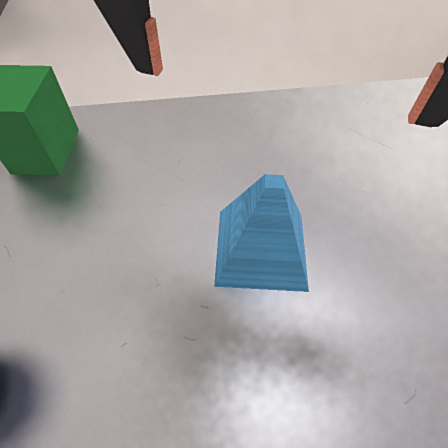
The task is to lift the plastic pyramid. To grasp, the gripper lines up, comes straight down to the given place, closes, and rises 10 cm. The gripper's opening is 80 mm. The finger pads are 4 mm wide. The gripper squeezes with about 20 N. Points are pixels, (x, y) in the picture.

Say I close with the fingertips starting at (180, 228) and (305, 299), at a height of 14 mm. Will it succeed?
No
